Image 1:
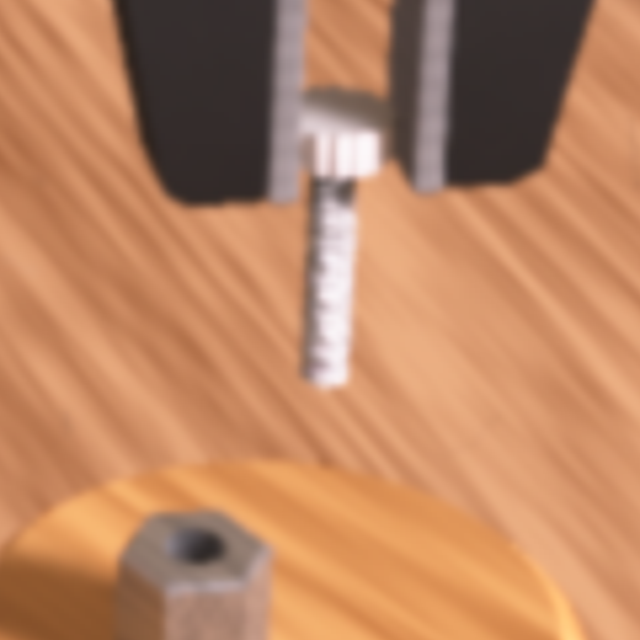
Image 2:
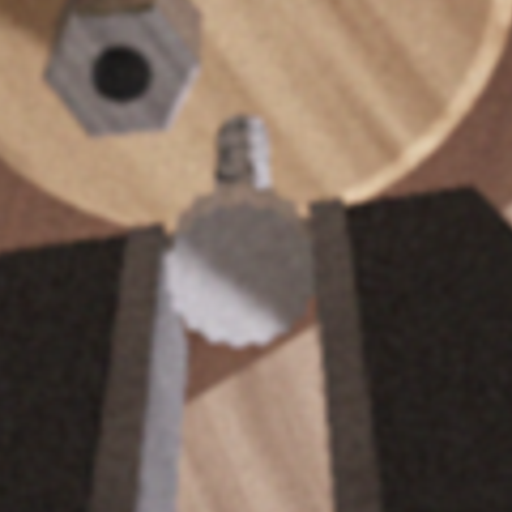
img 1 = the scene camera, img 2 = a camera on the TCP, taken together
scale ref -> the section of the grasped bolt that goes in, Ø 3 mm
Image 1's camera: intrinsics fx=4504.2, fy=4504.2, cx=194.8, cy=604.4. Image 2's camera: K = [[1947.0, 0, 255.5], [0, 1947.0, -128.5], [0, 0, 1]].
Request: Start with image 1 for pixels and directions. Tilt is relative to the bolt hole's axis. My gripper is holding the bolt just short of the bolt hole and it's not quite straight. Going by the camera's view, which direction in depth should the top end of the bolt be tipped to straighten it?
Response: Toward the camera

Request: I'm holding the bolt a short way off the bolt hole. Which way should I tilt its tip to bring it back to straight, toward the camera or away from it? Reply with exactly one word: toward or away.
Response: away

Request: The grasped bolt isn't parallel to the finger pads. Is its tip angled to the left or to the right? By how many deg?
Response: 0°

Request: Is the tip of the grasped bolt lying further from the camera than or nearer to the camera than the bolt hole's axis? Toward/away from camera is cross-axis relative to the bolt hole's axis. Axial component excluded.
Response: further
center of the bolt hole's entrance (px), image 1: (195, 546)
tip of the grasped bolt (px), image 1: (322, 375)
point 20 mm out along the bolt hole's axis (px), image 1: (209, 271)
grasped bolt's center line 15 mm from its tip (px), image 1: (334, 153)
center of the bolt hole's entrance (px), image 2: (121, 74)
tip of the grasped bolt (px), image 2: (241, 137)
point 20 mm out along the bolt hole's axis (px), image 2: (99, 227)
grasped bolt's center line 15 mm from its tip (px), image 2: (241, 250)
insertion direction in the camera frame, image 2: [-0.01, -0.29, 0.96]
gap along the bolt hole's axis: 11.8 mm
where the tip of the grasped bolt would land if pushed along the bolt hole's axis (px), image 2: (241, 55)
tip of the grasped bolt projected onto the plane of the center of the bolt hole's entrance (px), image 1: (312, 534)
